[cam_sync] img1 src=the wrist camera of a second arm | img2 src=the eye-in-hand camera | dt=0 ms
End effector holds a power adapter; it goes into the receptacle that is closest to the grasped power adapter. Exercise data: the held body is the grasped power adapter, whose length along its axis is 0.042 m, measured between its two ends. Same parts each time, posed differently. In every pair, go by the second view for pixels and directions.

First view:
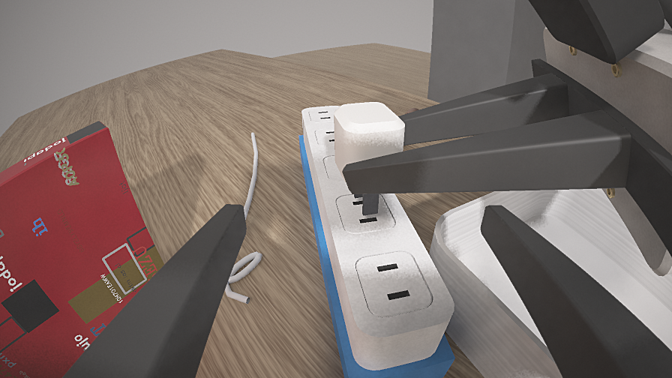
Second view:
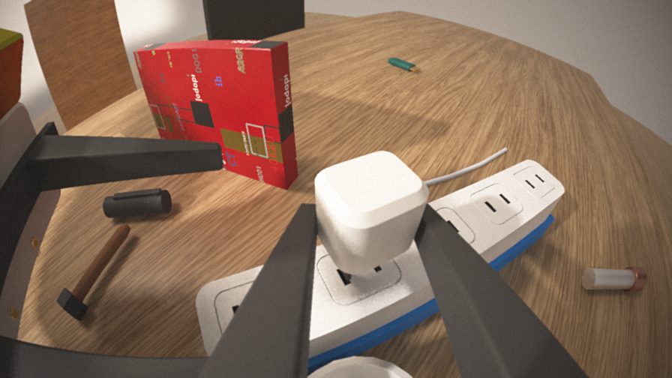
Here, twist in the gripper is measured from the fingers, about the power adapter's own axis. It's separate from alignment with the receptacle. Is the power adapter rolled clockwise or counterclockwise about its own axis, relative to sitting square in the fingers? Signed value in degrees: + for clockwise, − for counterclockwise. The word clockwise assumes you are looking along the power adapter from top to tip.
-28
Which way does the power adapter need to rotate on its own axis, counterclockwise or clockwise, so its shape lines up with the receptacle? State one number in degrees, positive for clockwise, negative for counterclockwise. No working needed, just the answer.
3
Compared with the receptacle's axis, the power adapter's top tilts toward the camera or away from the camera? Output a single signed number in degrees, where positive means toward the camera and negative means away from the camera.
0
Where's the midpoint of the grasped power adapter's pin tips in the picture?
[360, 266]
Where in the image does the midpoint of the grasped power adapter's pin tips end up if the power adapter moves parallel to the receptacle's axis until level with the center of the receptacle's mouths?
[359, 270]

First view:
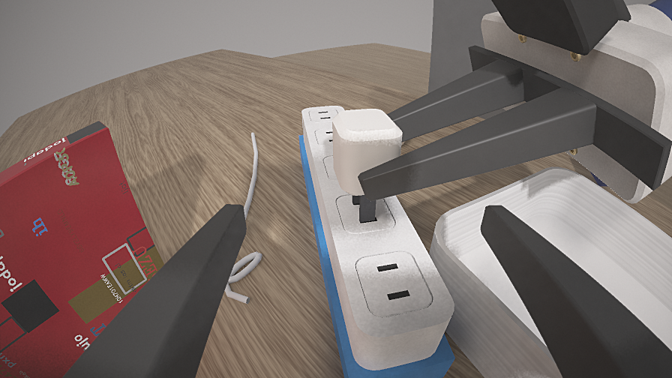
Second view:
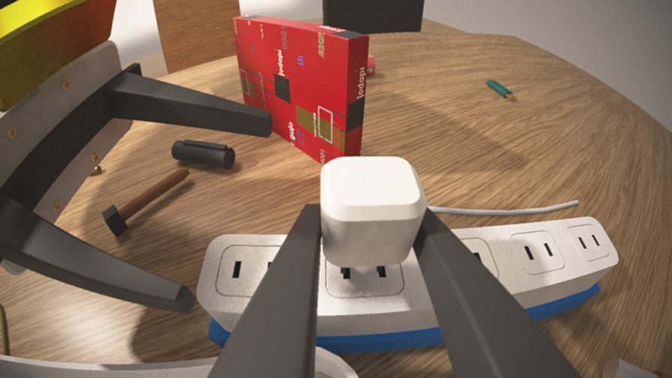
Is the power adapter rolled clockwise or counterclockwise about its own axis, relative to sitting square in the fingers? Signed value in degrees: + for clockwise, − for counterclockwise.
-2
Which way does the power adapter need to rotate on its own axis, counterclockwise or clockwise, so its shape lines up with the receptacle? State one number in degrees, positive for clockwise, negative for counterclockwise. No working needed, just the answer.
0
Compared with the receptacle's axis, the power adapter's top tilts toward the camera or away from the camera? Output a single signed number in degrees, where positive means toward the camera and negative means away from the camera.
0
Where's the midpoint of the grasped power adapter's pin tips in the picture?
[360, 265]
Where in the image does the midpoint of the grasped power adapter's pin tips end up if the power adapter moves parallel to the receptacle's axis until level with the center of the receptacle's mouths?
[359, 267]

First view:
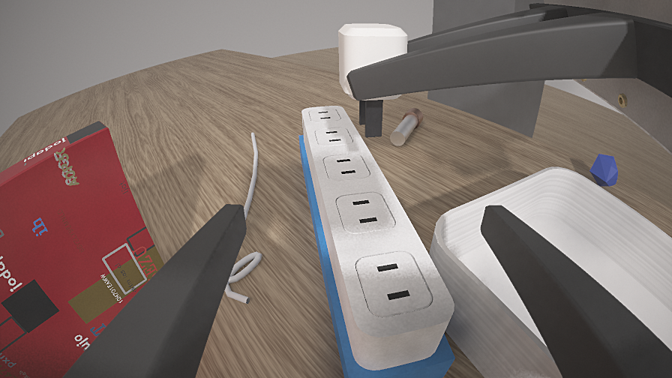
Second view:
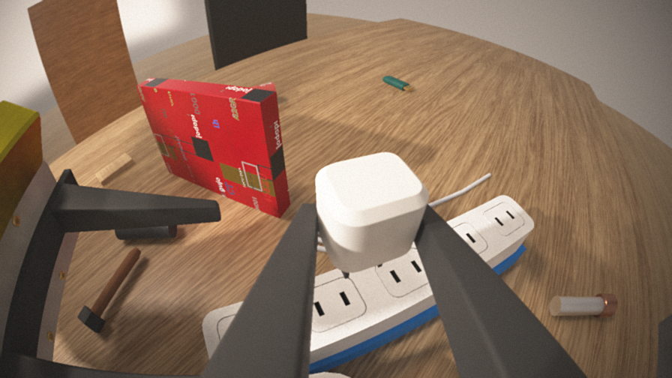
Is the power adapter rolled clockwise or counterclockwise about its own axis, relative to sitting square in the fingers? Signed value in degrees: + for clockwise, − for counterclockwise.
-21
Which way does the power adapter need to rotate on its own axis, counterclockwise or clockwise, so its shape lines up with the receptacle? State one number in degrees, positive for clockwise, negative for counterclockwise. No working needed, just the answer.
-4
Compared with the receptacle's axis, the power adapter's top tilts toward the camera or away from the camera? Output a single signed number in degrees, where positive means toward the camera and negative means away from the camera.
0
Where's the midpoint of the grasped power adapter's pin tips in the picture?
[360, 266]
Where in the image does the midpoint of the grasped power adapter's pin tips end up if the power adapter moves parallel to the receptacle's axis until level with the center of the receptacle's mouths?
[354, 302]

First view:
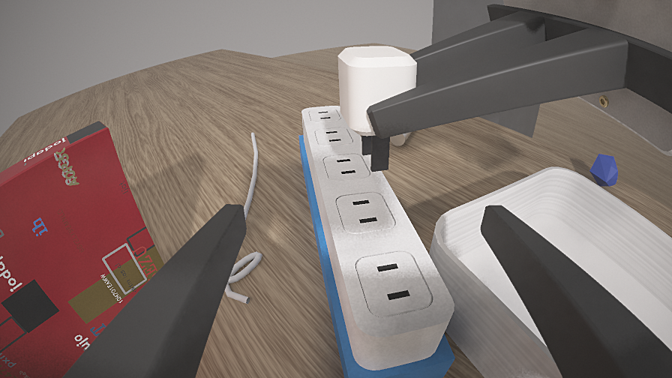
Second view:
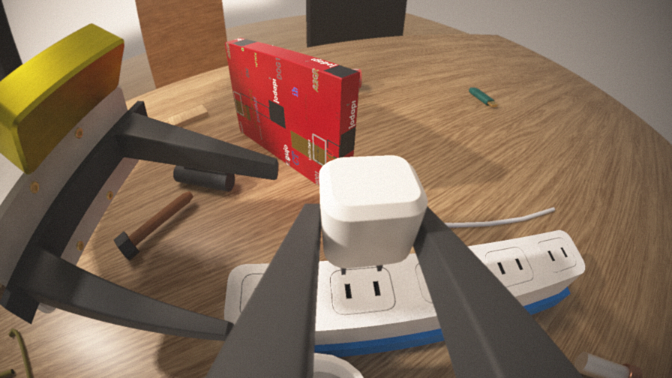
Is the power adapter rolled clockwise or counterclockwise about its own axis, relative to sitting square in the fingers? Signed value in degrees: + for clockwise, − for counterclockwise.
-6
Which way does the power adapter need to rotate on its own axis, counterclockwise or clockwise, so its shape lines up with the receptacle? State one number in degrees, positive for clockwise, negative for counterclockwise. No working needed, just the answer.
1
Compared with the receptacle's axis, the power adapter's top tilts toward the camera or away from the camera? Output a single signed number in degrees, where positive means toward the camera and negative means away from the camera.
-1
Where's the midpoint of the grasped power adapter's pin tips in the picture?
[360, 266]
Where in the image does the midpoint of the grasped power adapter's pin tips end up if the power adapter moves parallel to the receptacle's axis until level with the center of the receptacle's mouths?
[354, 295]
